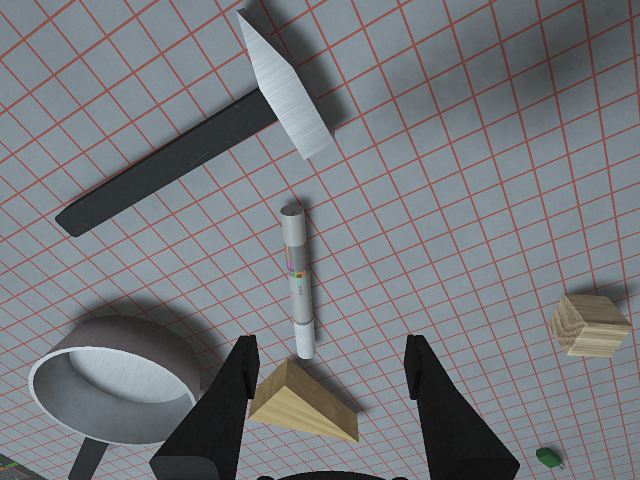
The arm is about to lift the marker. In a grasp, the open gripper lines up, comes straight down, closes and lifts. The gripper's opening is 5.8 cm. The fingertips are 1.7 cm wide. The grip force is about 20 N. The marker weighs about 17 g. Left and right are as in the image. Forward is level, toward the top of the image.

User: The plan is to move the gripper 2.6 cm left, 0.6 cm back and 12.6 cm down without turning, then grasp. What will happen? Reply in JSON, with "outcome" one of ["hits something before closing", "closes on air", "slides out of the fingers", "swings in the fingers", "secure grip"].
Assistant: {"outcome": "secure grip"}
